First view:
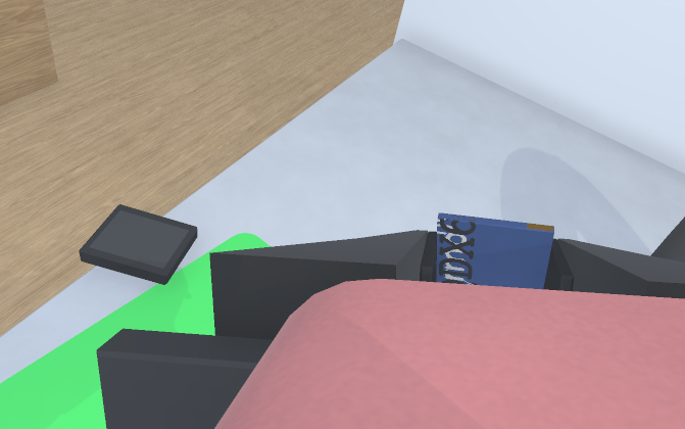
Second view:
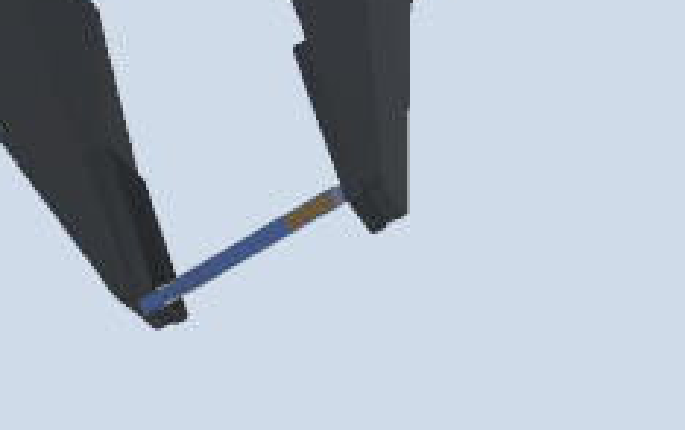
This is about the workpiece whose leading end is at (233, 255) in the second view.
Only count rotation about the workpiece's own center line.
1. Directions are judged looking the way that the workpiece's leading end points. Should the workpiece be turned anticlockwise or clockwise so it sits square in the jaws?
Anticlockwise
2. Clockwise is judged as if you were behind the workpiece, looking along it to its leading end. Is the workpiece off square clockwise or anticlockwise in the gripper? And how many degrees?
Clockwise, 5°
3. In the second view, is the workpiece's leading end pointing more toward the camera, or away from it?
Toward
